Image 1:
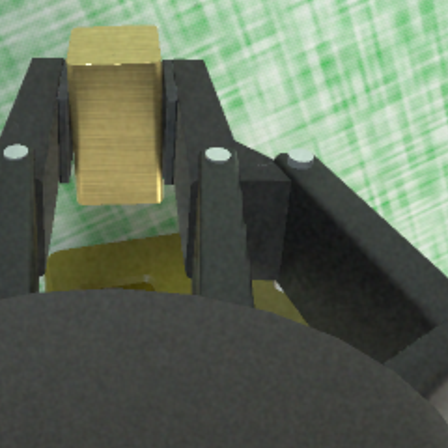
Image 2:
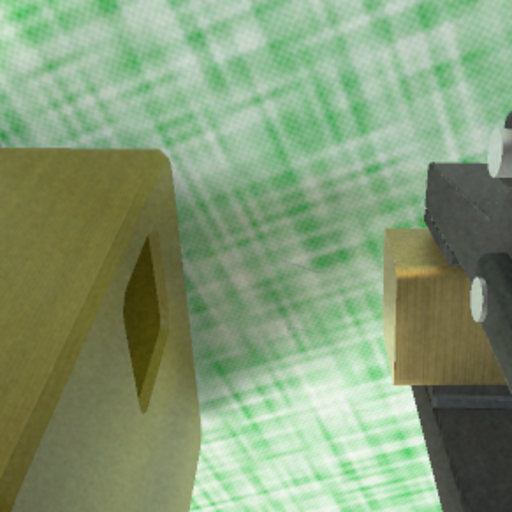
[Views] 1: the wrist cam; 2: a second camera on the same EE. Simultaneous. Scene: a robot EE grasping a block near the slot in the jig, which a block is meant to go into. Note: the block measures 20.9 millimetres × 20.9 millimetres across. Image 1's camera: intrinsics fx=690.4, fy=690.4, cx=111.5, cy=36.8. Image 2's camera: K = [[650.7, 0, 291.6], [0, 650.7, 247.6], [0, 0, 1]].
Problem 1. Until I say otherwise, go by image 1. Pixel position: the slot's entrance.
(122, 311)
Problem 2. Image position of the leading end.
(119, 178)
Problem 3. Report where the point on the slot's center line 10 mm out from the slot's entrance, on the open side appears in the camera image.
(122, 282)
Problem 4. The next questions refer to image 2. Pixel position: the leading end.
(388, 303)
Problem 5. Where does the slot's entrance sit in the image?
(149, 315)
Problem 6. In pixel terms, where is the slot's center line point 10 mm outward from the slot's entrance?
(210, 316)
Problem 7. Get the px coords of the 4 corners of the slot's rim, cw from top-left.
(155, 225), (168, 324), (143, 412), (124, 304)
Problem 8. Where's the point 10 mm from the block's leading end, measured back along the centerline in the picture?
(448, 302)
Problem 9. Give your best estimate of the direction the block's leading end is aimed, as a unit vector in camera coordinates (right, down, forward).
[-1.00, 0.02, 0.05]
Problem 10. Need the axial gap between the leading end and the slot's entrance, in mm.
40 mm
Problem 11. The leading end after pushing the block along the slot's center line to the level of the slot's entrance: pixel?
(155, 300)
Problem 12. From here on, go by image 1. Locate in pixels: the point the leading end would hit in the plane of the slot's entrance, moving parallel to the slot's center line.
(120, 298)
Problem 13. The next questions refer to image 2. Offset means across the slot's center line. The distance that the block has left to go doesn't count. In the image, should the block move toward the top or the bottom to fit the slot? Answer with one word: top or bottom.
bottom
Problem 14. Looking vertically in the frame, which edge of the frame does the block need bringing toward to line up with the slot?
The bottom edge
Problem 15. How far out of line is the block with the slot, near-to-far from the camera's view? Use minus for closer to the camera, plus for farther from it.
+4 mm
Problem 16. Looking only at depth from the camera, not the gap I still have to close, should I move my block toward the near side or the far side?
Toward the near side.
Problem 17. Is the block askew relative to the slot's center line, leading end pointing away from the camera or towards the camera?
Away
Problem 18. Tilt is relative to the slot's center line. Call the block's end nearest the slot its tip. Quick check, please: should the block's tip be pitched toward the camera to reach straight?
Yes
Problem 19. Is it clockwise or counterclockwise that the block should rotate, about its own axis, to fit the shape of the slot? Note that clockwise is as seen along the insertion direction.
Counterclockwise
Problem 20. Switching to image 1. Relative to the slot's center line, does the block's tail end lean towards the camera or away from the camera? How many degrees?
Towards, 1 degree
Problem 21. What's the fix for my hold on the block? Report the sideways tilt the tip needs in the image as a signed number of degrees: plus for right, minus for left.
-2°
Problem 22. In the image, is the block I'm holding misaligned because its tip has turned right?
Yes
